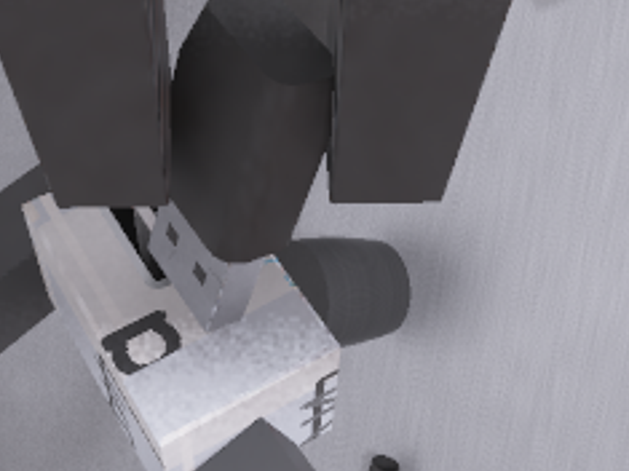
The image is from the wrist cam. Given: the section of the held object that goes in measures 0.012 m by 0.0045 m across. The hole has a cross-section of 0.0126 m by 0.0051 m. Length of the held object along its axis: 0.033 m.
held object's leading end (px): [193, 283]
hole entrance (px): [149, 229]
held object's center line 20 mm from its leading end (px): [237, 143]
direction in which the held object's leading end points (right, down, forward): [-0.23, 0.70, 0.67]
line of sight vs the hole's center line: 35.0°
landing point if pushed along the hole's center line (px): [194, 294]
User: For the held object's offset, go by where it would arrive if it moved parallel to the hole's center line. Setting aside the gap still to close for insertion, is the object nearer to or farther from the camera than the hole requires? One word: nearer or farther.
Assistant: nearer
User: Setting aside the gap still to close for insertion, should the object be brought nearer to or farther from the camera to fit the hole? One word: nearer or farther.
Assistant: farther
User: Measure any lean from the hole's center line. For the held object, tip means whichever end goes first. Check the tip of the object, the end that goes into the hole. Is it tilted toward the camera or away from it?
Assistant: Toward the camera
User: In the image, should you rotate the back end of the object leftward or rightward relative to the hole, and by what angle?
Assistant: Leftward, 15.0°
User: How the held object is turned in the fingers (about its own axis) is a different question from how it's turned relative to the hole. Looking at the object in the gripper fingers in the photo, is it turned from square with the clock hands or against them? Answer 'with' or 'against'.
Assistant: against
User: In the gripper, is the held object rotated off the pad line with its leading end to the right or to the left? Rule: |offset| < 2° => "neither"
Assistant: left
